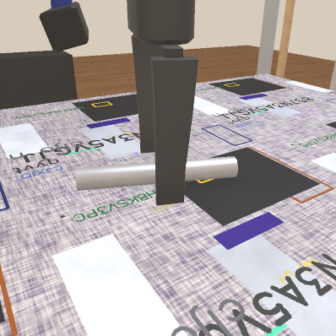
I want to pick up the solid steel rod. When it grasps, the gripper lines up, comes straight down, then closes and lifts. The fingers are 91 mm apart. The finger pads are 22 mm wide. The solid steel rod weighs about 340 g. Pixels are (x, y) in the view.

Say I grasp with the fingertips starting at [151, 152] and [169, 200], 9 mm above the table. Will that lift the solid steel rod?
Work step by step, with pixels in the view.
Way in: clear.
The fingers overlap it by 11 mm from their tips.
Width at the pads: 19 mm
Once gripped, the pads press on it head-on.
Weight: about 340 g
Center of mass: [159, 172], 1 mm horizontally from the middle of where it's gripped
The pads can hold that.
Answer: Yes.
